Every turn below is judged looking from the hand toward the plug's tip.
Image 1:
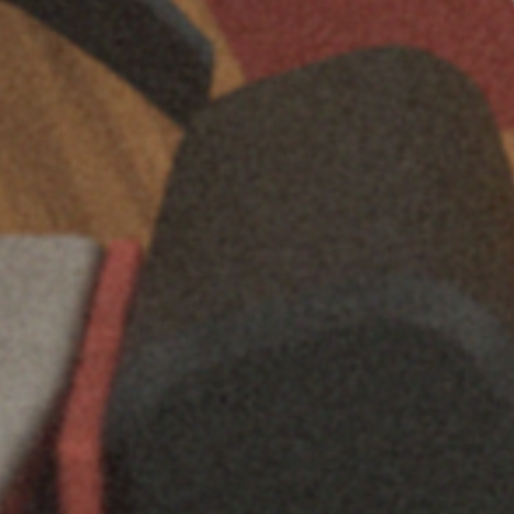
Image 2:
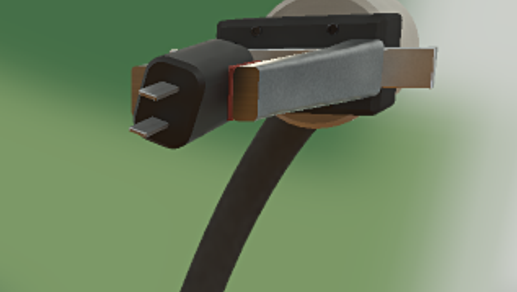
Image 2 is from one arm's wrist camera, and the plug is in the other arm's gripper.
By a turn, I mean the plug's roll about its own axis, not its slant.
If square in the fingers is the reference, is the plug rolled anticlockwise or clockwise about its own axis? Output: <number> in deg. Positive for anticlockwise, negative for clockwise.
18
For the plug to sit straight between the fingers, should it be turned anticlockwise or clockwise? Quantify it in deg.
clockwise, 18°
